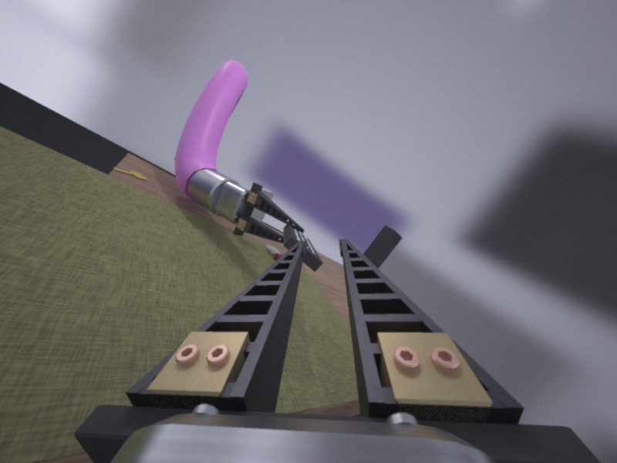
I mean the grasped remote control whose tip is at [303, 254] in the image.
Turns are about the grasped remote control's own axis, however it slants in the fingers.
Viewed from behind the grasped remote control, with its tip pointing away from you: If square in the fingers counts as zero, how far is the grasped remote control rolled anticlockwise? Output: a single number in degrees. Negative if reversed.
18
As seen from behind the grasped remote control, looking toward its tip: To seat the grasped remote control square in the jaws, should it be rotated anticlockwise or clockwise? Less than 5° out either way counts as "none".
clockwise
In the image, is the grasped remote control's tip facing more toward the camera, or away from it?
toward
